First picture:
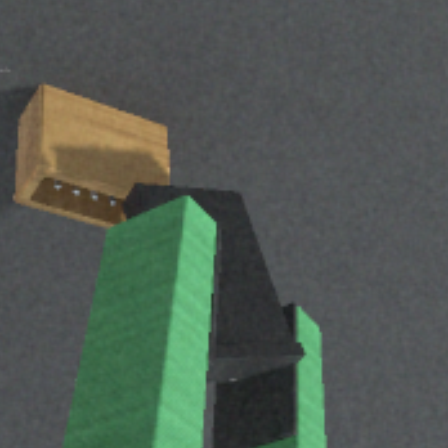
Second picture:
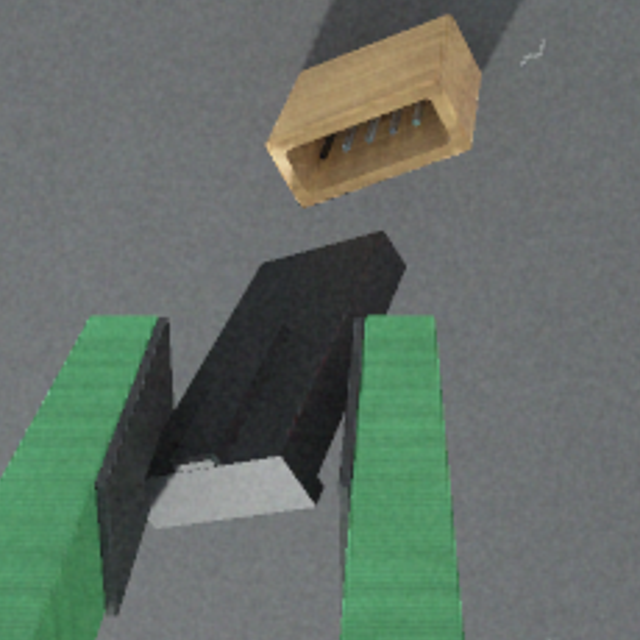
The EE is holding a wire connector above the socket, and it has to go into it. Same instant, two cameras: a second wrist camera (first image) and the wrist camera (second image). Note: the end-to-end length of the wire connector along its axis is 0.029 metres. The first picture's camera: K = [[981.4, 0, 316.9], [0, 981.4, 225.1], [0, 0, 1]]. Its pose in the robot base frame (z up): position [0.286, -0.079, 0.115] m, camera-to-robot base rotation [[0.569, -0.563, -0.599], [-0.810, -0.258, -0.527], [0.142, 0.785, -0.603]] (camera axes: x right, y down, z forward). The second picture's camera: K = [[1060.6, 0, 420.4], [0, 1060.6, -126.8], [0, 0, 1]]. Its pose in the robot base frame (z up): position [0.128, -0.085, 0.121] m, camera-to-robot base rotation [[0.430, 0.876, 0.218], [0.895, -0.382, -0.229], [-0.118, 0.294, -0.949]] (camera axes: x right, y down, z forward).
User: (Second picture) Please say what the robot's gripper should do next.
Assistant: Swing the wire connector's tail end 8 degrees right and 9 degrees to the near side, pivoting on its tip. Roll it 4 degrees clockwise, as seen from its tail end. Move the wire connector 14 mm to the near side. Then push it straight in.
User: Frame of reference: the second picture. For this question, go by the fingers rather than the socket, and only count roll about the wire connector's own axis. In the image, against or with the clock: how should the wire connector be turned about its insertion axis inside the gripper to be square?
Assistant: with the clock
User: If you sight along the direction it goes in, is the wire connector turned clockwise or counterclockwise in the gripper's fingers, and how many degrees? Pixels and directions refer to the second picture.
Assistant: Counterclockwise, 31 degrees
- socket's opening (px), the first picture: (94, 205)
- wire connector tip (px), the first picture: (182, 197)
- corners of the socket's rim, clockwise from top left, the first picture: (44, 175), (158, 209), (140, 231), (28, 200)
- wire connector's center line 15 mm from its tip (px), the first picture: (208, 281)
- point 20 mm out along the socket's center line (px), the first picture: (95, 314)
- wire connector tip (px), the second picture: (332, 264)
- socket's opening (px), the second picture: (367, 147)
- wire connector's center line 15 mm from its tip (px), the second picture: (278, 369)
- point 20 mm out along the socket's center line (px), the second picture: (332, 260)
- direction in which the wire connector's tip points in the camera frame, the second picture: [0.29, -0.39, 0.87]
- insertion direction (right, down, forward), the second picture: [0.12, -0.29, 0.95]
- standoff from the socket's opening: 3 mm
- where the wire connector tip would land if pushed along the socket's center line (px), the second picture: (337, 246)
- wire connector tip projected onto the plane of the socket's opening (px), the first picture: (180, 181)
